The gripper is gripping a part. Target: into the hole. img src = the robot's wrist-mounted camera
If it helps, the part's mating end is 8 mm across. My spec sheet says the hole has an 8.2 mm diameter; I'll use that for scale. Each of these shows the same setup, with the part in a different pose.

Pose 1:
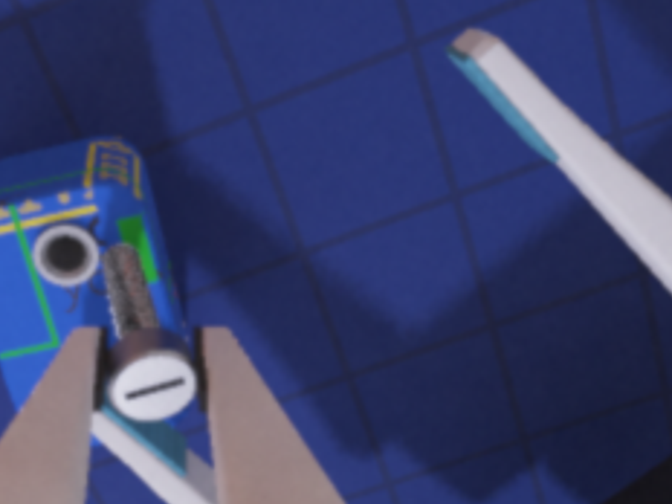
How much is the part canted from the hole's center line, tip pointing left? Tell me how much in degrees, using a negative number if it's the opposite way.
10

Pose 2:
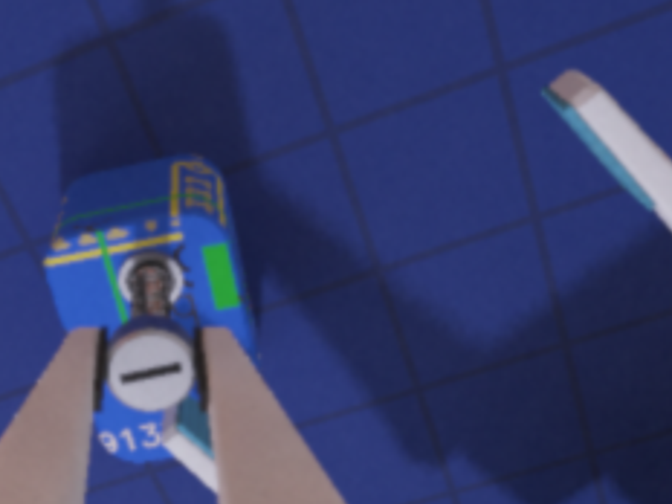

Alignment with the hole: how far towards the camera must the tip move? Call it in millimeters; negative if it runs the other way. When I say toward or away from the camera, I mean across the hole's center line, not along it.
0.1

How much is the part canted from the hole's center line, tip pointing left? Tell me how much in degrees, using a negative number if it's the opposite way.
1

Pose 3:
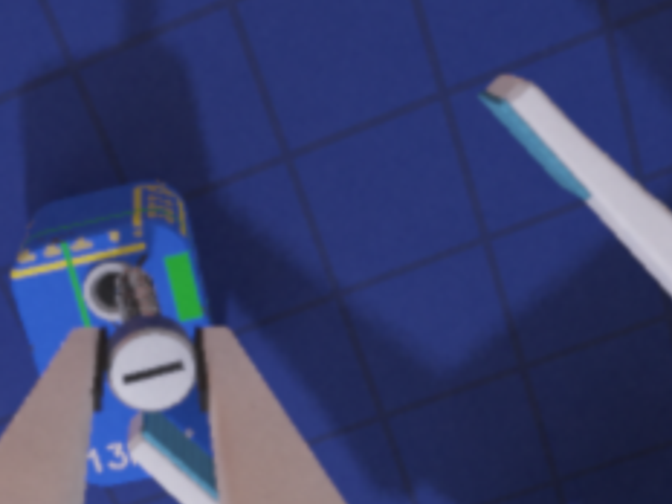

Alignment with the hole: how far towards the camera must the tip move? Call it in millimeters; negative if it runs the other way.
-3.5

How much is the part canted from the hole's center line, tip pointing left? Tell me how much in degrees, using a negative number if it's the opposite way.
5

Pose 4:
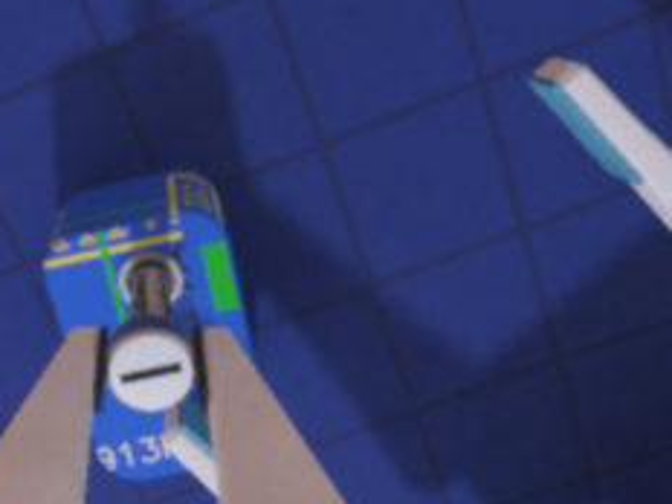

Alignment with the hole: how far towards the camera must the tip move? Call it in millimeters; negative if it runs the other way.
0.0

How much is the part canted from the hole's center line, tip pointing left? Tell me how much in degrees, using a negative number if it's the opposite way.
0

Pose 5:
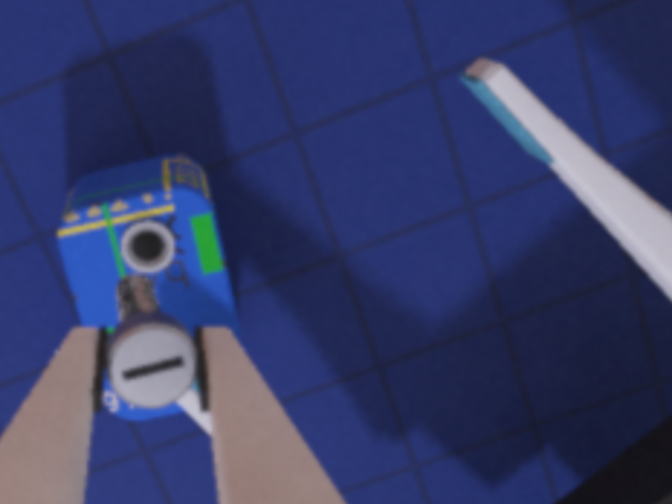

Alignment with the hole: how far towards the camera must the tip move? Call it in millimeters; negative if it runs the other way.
-3.4

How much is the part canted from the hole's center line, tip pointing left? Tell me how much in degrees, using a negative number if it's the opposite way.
5
